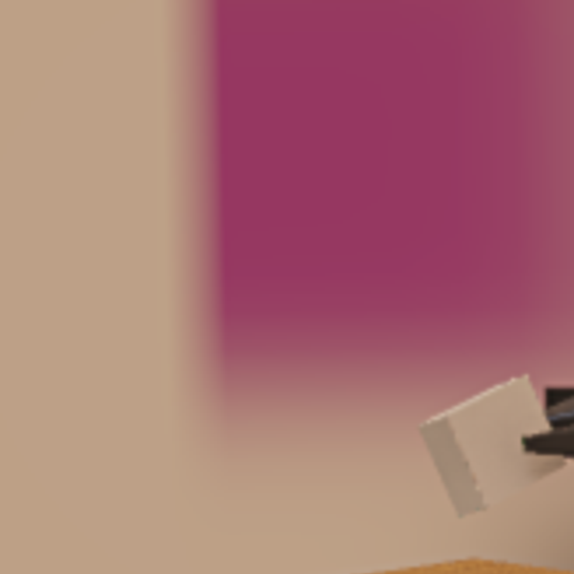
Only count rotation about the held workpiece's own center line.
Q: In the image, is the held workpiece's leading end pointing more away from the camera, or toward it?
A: Toward
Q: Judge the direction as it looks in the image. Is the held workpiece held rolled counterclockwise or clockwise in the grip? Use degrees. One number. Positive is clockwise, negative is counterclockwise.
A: -17
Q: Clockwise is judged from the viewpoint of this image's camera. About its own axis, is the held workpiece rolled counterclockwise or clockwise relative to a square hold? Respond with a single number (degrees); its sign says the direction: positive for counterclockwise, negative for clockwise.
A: +17
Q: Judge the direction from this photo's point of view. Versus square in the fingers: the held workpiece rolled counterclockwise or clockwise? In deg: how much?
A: 17 degrees counterclockwise
